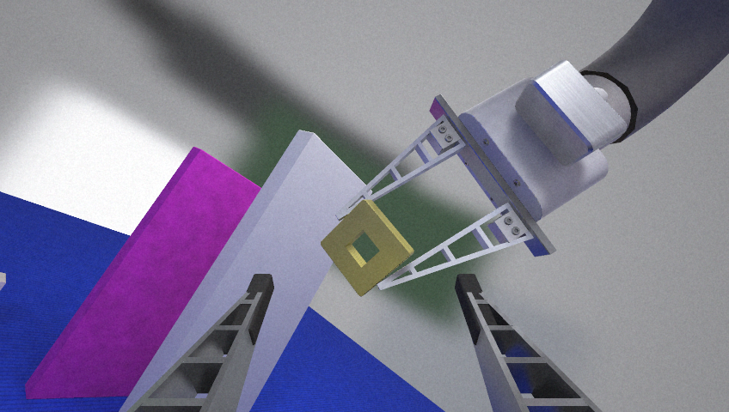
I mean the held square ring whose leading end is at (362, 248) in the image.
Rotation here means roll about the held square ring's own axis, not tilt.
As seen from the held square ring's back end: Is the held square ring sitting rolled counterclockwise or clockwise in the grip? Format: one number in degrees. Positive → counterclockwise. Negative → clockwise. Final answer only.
-8
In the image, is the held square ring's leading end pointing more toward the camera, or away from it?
toward
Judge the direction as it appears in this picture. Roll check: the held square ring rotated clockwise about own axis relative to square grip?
no
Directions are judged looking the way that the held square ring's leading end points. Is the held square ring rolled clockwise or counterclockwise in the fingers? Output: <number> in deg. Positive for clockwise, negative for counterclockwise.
8
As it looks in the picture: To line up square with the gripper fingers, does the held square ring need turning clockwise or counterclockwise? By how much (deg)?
8° clockwise
